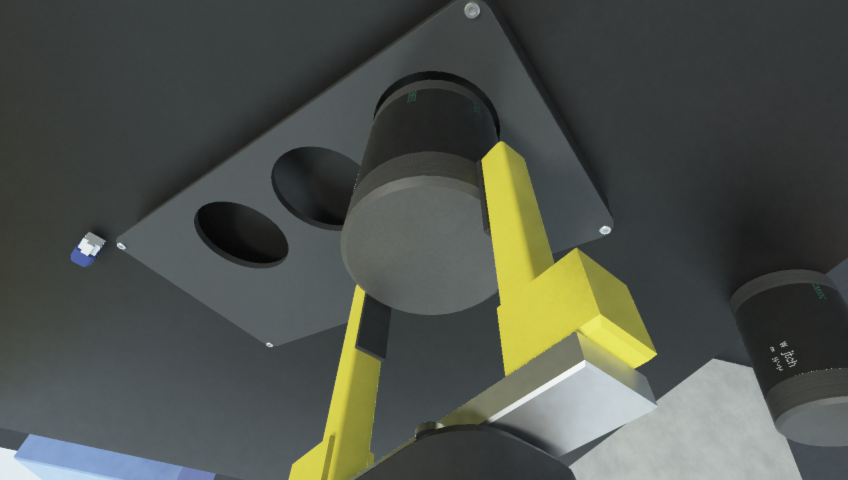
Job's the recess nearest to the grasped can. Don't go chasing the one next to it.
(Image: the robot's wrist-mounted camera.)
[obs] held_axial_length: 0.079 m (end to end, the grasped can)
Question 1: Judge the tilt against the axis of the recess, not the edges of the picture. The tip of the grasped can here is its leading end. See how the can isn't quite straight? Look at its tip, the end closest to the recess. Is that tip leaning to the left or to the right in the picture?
Left
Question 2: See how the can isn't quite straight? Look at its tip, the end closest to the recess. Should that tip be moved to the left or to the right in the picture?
Right
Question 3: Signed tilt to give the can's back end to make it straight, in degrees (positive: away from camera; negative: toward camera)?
+9°
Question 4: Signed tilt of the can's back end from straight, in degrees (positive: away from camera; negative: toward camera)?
-9°
